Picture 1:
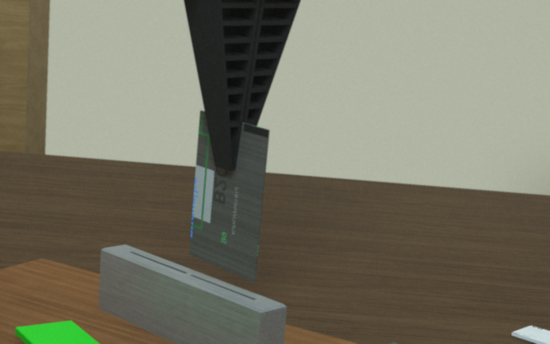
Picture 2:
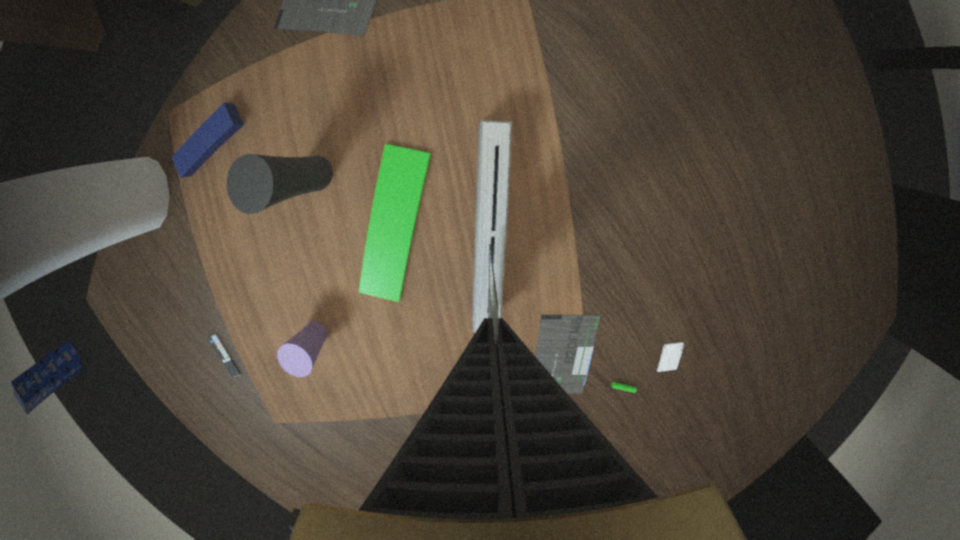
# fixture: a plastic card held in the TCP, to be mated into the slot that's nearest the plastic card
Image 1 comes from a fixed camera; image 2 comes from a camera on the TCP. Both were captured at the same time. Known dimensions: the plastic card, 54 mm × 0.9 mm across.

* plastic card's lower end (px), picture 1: (221, 267)
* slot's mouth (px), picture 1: (222, 286)
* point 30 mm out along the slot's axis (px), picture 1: (225, 235)
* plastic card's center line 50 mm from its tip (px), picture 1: (228, 183)
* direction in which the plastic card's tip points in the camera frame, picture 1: [-0.09, 0.97, 0.24]
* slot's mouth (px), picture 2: (491, 276)
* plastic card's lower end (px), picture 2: (489, 283)
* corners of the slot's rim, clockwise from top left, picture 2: (491, 236), (495, 236), (491, 313), (487, 313)
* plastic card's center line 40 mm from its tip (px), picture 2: (491, 312)
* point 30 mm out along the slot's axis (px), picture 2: (494, 293)
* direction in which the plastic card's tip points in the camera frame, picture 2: [0.00, -0.34, 0.94]
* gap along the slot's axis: 12 mm
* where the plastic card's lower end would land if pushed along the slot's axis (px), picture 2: (487, 277)
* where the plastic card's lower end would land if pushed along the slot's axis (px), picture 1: (219, 287)
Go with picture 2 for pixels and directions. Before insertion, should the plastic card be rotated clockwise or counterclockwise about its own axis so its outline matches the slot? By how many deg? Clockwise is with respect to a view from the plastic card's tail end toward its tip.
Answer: clockwise, 2.1°
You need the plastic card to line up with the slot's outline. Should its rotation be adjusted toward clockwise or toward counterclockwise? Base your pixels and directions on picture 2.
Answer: It should be adjusted toward clockwise.
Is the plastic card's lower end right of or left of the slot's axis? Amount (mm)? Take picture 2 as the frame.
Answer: left, 2 mm
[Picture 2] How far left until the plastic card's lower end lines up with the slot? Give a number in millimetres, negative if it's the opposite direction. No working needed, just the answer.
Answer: -2
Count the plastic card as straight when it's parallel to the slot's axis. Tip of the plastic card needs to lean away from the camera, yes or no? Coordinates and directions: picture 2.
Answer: Yes
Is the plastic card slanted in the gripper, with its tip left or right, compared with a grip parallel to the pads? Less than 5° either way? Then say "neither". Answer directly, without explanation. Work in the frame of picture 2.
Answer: neither
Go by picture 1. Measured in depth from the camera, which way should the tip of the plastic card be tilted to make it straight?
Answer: Toward the camera
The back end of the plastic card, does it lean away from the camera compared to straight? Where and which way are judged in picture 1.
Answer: No
